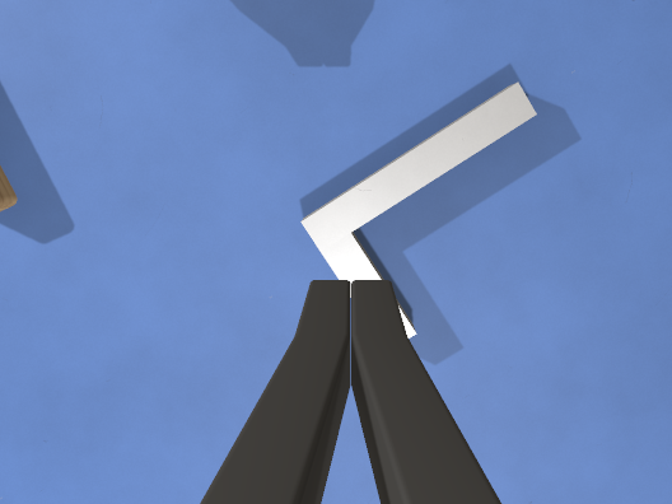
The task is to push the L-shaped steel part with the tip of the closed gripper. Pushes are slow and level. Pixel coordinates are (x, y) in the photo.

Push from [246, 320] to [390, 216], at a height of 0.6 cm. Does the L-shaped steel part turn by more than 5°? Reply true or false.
false
